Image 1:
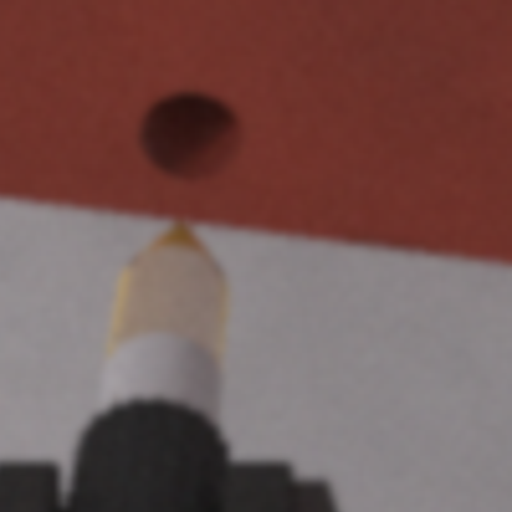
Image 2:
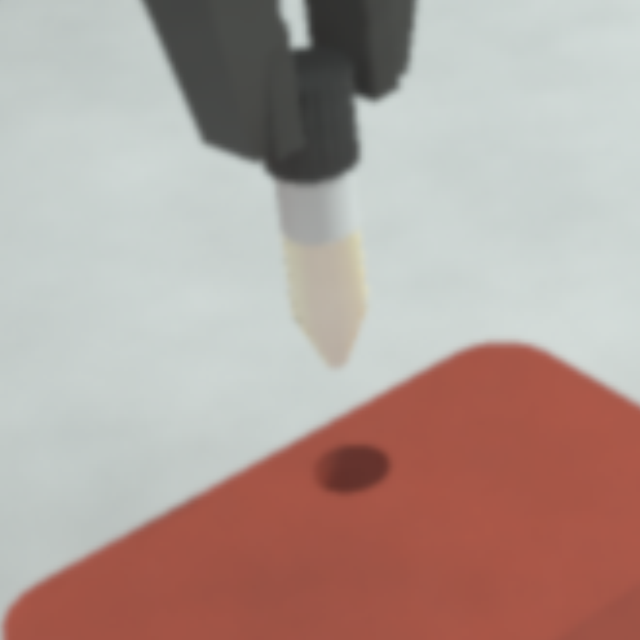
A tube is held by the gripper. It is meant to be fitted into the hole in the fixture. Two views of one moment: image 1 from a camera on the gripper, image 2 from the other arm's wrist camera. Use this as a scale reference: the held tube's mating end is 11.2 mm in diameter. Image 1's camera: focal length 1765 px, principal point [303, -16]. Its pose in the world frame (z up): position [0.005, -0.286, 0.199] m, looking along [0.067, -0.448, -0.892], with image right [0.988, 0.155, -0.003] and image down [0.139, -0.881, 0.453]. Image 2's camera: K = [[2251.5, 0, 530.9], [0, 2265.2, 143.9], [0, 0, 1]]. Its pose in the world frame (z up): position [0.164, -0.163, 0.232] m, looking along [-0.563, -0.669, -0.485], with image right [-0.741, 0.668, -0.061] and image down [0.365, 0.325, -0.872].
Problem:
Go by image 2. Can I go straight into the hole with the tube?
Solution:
Yes. It's lined up and straight, so slide it straight in.
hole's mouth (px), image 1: [191, 136]
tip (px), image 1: [180, 234]
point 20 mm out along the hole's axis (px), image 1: [179, 236]
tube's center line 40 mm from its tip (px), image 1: [148, 500]
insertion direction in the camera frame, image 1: [0.00, -0.45, 0.89]
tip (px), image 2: [336, 364]
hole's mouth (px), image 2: [351, 468]
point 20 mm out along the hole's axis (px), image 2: [337, 359]
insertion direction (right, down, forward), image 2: [0.06, 0.87, 0.49]
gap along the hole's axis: 19.1 mm
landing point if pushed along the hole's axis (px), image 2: [349, 467]
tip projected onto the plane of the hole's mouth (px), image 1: [191, 140]
